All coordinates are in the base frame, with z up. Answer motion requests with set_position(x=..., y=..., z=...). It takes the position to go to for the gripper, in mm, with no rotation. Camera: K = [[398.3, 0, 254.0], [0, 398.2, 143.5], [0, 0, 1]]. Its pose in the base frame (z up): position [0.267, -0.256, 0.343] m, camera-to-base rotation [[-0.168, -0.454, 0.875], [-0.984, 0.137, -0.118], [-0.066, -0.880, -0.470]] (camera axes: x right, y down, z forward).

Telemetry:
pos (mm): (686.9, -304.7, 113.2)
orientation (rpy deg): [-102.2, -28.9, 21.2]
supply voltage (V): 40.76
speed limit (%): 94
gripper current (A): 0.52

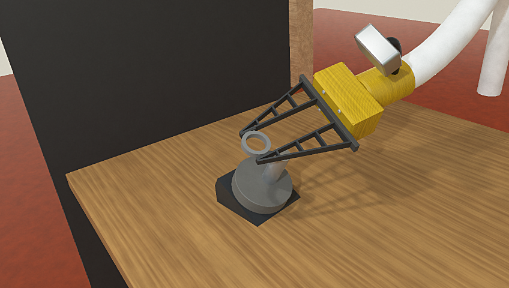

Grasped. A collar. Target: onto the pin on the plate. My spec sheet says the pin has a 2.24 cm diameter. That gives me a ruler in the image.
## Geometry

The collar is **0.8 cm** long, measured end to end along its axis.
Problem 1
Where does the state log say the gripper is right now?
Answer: (686.9, -304.7, 113.2)
